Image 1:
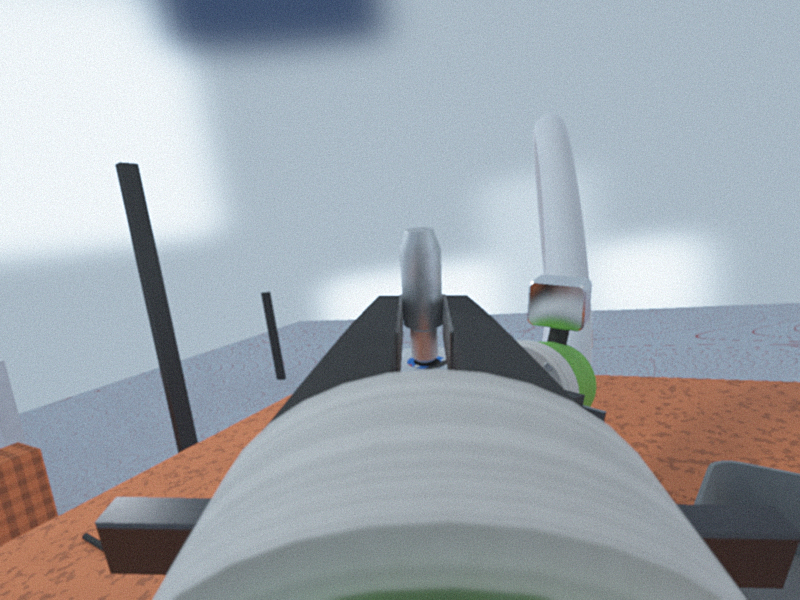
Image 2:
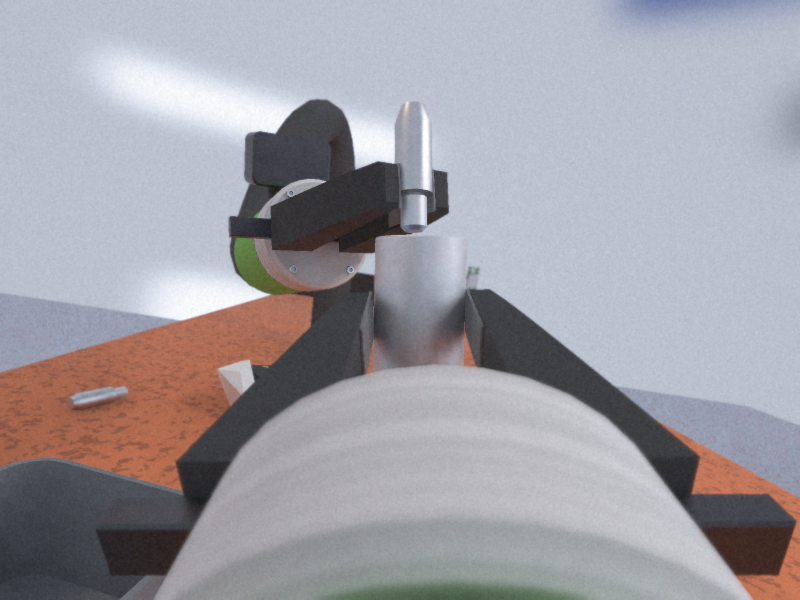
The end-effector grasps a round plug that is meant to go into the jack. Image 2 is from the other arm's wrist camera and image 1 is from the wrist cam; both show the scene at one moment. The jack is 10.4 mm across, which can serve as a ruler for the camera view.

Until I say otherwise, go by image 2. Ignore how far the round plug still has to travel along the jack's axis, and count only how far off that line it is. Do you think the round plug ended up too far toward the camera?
No
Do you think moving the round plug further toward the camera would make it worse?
No
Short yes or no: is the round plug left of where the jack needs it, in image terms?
Yes
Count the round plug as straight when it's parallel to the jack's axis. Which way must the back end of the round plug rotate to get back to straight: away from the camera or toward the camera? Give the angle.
Toward the camera, 6°
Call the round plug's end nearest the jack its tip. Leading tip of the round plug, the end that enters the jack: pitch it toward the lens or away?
Away
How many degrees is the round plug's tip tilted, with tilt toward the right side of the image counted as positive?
2°
